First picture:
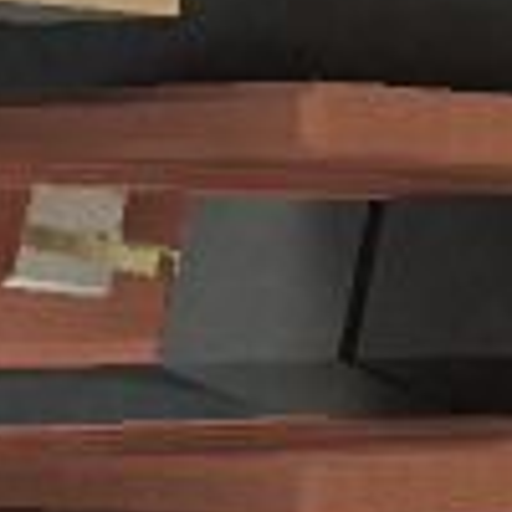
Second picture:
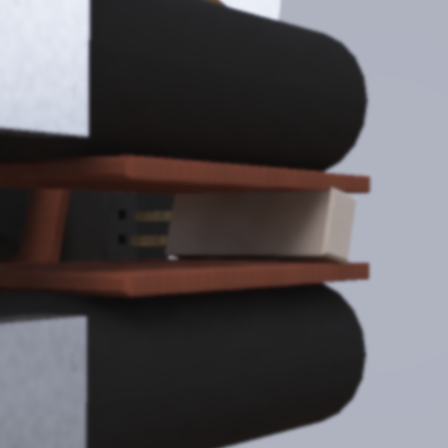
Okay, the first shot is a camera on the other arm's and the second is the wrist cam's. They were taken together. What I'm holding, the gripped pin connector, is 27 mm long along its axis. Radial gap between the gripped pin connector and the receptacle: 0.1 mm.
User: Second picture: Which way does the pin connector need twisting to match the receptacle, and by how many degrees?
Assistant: Counterclockwise, 13°
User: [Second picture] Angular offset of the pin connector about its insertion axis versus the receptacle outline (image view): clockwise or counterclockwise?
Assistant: clockwise
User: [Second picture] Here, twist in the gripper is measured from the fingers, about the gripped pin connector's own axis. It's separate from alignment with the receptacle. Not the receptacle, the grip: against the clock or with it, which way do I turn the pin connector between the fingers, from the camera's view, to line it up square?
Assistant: against
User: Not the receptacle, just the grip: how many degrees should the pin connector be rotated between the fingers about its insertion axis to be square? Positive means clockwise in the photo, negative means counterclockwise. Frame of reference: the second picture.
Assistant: -13°
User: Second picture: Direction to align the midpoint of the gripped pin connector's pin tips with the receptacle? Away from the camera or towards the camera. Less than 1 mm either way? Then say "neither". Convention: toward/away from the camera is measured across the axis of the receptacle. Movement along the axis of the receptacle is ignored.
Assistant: away
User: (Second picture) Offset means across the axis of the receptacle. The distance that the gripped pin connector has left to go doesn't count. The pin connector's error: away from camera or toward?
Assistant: Toward the camera.
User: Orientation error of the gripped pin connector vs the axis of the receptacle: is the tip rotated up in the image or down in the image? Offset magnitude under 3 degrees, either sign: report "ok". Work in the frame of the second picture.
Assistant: ok
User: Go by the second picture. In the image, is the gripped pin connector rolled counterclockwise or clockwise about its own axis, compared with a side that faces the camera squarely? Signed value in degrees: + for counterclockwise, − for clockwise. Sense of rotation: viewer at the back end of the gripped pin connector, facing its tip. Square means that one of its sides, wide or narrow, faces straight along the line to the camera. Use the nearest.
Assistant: -14
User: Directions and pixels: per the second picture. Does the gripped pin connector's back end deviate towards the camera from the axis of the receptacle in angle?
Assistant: yes
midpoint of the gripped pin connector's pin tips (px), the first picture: (195, 270)
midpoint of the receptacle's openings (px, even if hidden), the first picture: (253, 318)
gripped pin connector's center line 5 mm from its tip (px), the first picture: (89, 245)
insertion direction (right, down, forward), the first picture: [0.84, -0.03, -0.54]
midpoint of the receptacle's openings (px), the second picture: (122, 227)
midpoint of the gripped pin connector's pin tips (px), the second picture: (136, 228)
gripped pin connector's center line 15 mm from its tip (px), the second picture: (241, 227)
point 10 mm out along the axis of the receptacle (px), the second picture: (201, 227)
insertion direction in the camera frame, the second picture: [-0.88, 0.00, 0.47]
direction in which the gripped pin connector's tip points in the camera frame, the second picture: [-0.78, 0.01, 0.63]
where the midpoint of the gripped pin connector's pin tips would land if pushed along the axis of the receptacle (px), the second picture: (111, 228)
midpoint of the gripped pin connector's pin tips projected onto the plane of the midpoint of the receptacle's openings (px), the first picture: (267, 267)
